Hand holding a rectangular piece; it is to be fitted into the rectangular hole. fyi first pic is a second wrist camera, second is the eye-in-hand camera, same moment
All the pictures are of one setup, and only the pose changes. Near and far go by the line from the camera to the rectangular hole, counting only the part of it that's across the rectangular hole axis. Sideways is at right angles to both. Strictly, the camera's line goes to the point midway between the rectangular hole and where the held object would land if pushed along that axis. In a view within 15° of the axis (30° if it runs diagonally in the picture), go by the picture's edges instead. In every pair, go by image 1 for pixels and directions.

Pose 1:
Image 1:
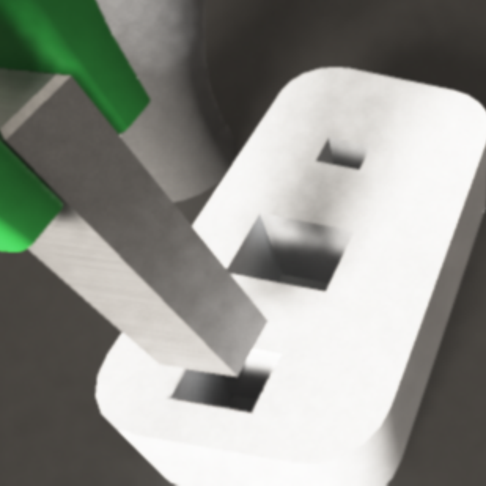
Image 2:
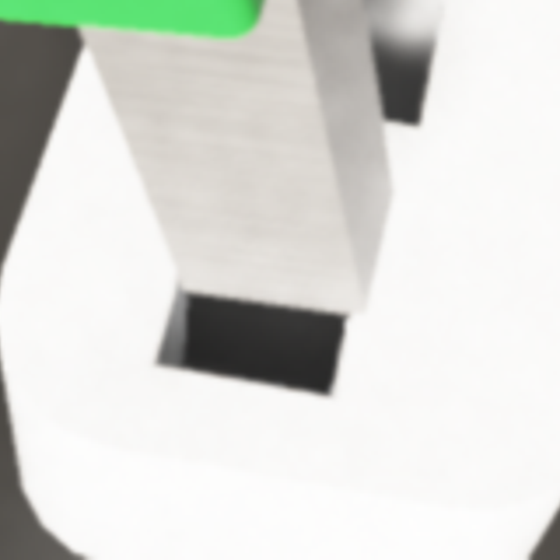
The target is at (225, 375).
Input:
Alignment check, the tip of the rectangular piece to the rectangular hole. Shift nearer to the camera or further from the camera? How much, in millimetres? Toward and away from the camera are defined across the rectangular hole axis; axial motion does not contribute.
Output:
further, 1.1 mm
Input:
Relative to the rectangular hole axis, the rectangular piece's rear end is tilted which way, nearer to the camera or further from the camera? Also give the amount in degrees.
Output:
further, 9°

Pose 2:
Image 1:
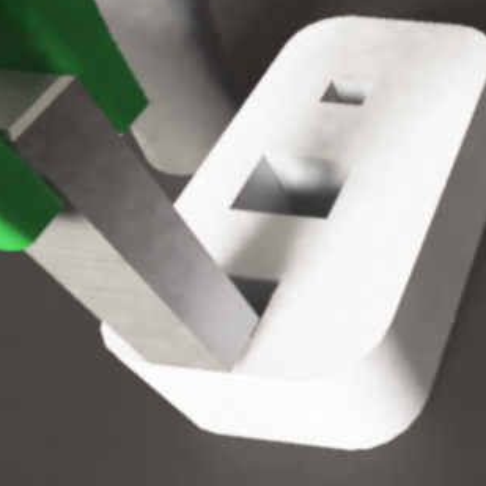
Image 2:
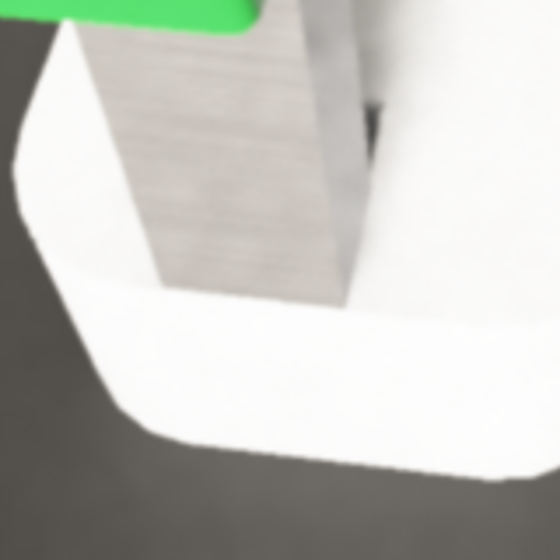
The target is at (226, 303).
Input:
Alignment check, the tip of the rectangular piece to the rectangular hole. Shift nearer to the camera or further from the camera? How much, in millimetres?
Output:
further, 4.4 mm
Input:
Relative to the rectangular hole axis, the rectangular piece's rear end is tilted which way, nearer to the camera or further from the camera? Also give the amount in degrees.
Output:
nearer, 1°

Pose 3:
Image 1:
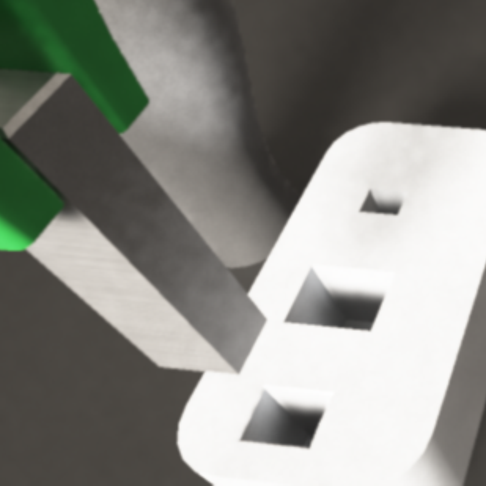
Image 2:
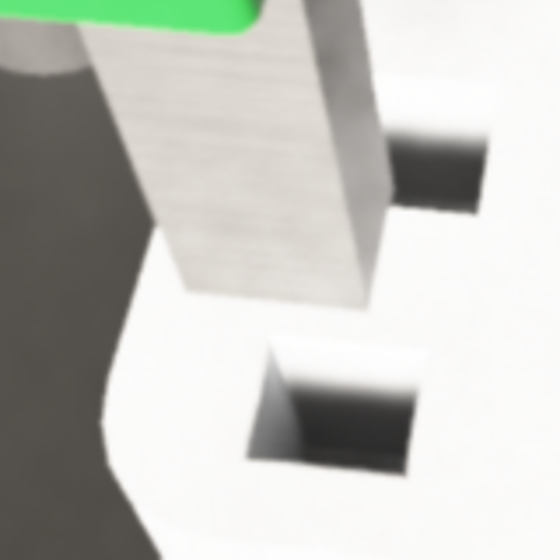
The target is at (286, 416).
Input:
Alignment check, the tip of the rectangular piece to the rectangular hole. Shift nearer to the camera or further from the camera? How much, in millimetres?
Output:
0.0 mm
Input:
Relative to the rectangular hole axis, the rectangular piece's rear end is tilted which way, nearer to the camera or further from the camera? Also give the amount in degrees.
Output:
0°

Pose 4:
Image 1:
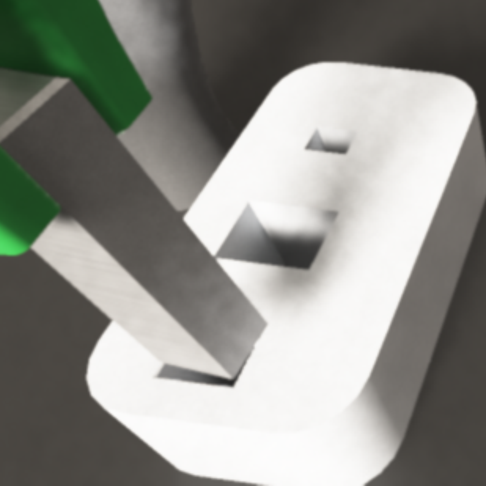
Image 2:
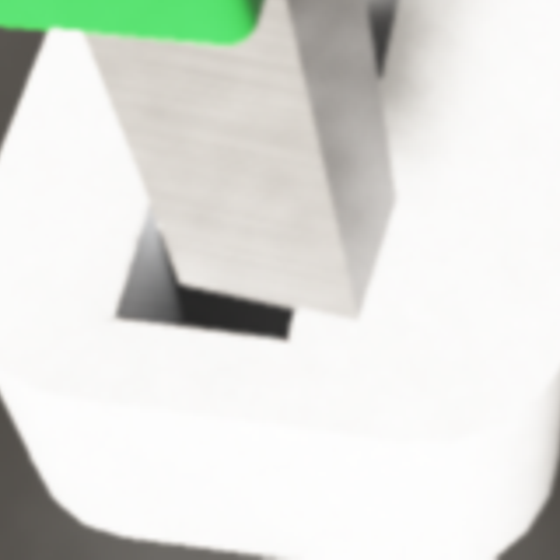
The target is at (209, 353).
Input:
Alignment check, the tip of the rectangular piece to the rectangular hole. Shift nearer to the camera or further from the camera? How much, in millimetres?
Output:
further, 6.9 mm

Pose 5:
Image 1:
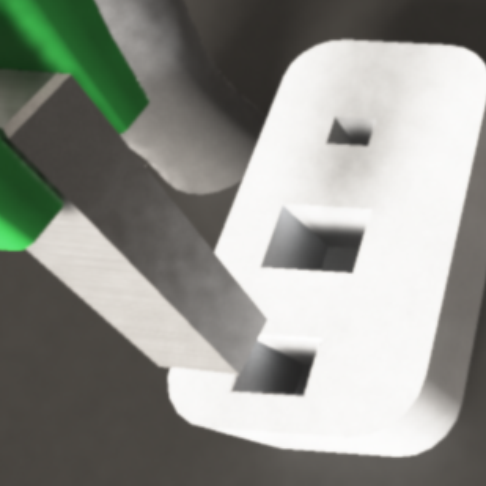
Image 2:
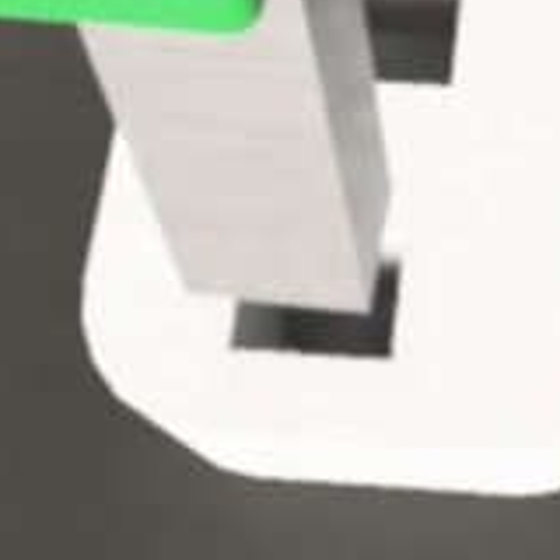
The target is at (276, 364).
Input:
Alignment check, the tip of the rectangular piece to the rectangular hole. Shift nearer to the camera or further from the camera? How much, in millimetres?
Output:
further, 1.6 mm
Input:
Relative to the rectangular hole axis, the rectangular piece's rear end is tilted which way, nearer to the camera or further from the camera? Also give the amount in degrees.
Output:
further, 5°

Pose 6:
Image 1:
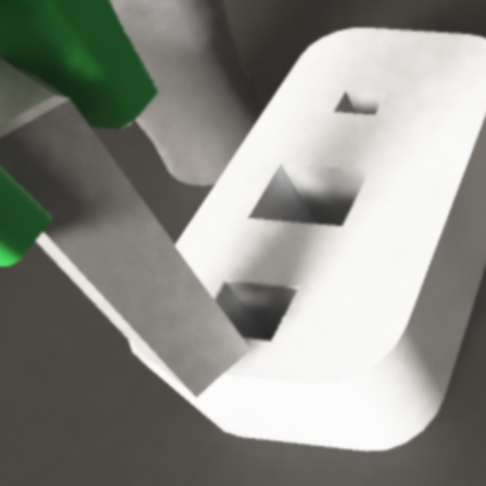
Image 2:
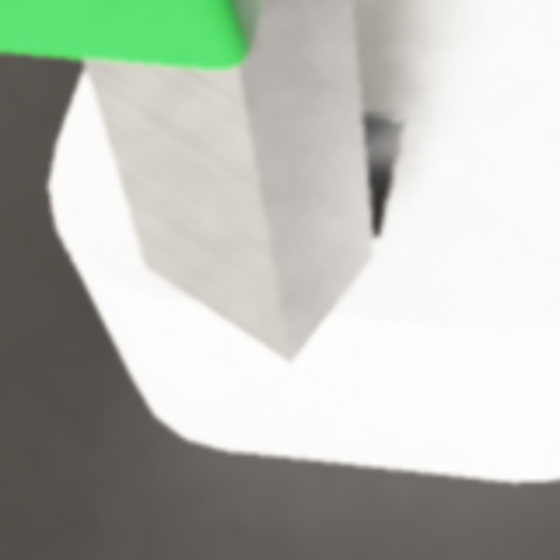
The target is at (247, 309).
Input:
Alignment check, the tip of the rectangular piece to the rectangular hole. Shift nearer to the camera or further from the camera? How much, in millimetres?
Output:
further, 4.8 mm
